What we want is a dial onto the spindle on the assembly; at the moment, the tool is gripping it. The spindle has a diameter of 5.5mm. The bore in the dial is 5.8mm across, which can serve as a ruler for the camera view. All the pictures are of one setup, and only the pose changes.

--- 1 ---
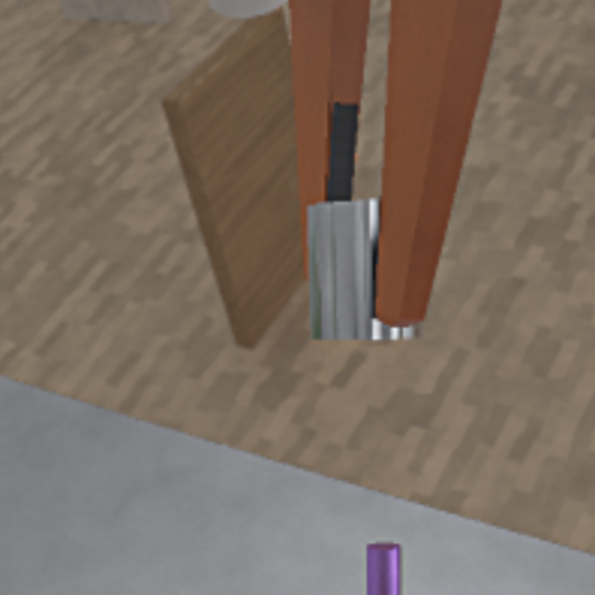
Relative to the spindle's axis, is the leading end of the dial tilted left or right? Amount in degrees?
1° right

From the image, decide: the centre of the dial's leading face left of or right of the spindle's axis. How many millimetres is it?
2.8 mm left

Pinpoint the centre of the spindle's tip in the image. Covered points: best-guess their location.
[384, 546]

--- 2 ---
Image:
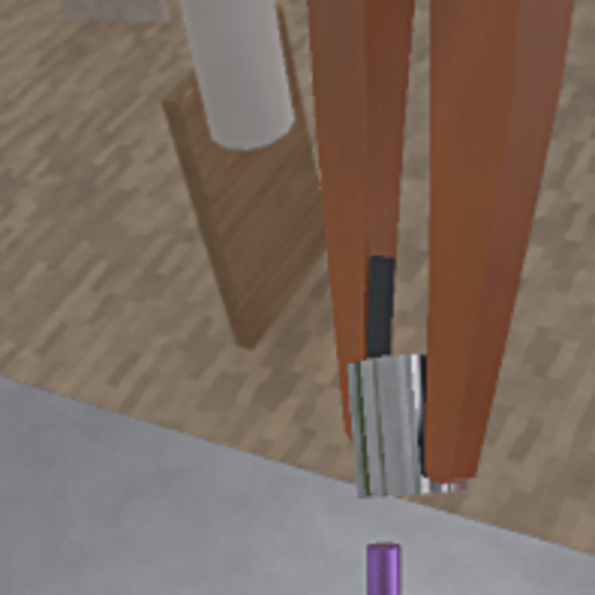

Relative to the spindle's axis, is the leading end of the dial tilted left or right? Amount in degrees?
5° right

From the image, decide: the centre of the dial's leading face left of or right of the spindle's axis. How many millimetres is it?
4.6 mm right

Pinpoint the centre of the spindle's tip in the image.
[384, 546]

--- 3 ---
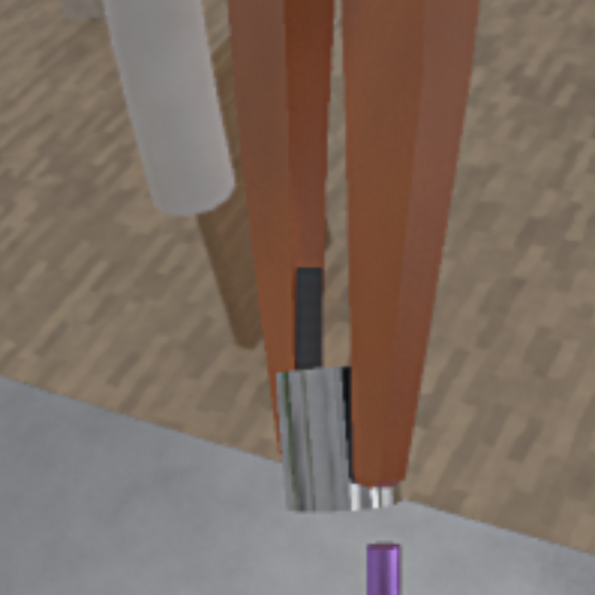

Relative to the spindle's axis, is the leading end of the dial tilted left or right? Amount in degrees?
4° right

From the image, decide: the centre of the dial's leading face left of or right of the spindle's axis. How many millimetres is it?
6.2 mm left

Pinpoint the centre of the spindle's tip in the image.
[384, 546]

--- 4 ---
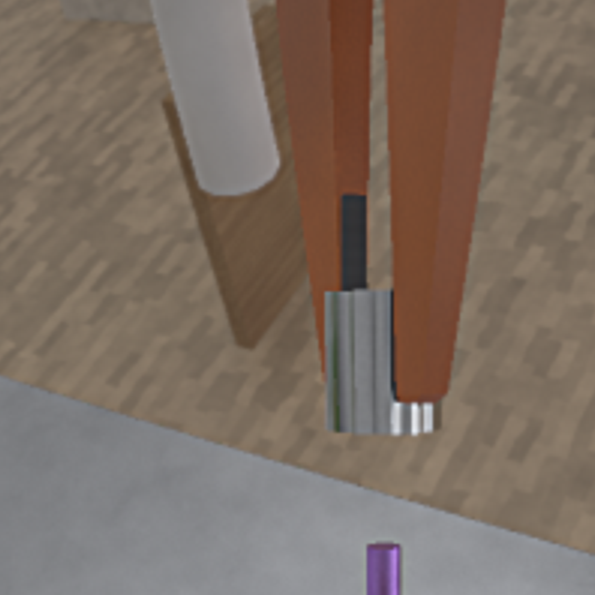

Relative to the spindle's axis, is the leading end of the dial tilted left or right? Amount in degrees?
0°

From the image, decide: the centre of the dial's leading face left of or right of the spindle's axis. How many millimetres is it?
0.0 mm

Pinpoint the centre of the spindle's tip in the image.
[384, 546]

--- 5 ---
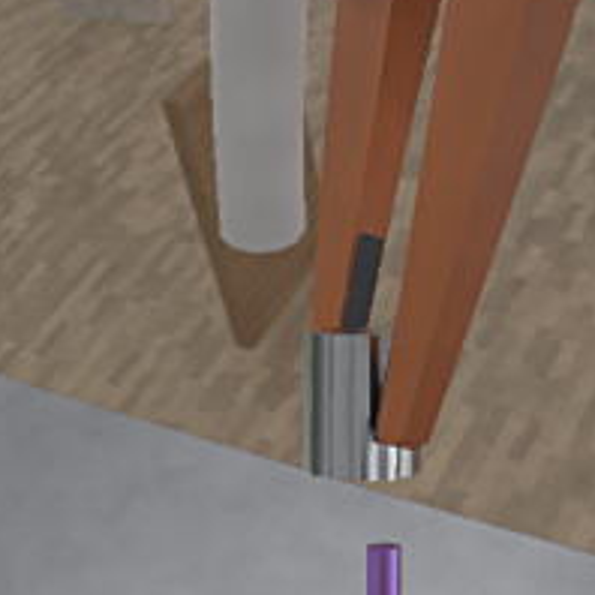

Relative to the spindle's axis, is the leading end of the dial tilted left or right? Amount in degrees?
1° left

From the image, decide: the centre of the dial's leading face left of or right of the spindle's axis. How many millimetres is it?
3.4 mm left

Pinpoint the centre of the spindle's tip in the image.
[384, 546]

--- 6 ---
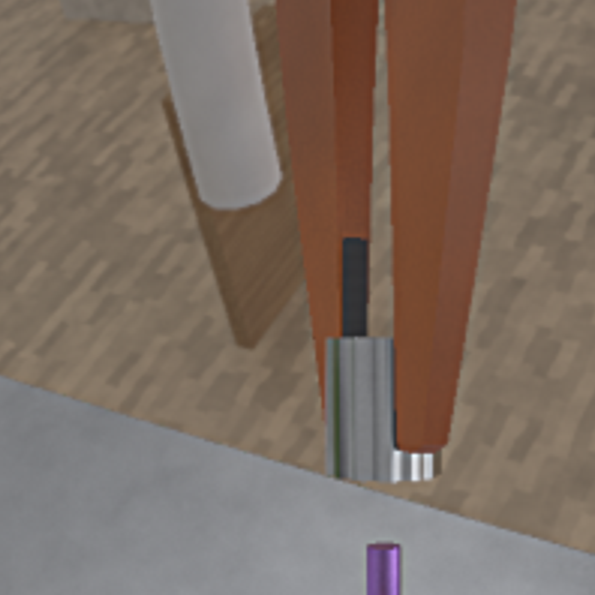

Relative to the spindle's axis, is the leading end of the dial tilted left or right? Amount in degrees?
0°

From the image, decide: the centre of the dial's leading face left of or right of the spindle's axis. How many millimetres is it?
0.0 mm

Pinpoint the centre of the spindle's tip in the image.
[384, 546]

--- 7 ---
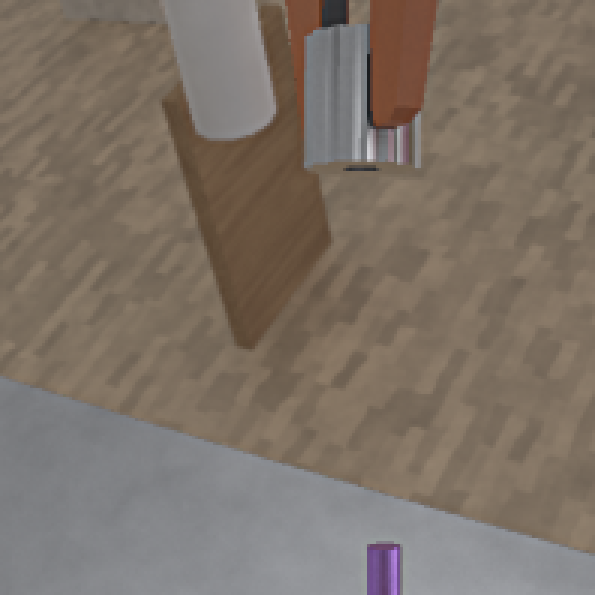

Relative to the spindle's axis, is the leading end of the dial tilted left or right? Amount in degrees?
0°

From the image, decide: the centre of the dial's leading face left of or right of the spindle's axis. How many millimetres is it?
3.6 mm left

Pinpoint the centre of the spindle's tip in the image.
[384, 546]

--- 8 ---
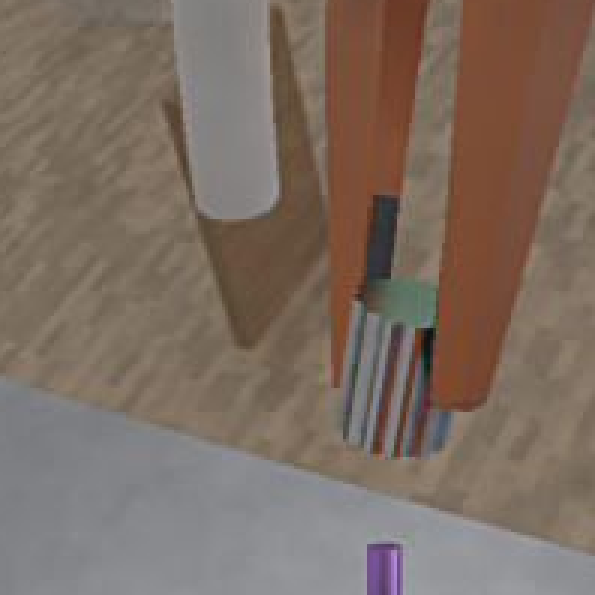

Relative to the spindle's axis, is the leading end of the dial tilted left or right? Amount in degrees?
9° left

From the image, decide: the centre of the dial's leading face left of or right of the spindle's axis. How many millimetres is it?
1.1 mm right

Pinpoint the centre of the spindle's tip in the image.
[384, 546]
